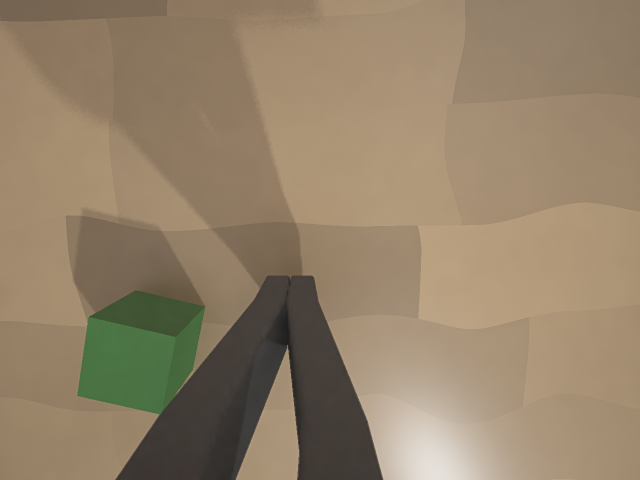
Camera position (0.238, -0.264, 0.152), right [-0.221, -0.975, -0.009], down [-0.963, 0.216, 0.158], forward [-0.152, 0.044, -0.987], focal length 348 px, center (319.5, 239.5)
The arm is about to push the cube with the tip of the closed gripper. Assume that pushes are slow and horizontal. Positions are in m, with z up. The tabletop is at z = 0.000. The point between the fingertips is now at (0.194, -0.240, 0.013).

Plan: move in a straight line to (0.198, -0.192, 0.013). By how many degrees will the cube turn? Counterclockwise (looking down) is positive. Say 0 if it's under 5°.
12

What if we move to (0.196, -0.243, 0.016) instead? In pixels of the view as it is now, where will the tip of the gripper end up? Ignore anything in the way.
(296, 295)
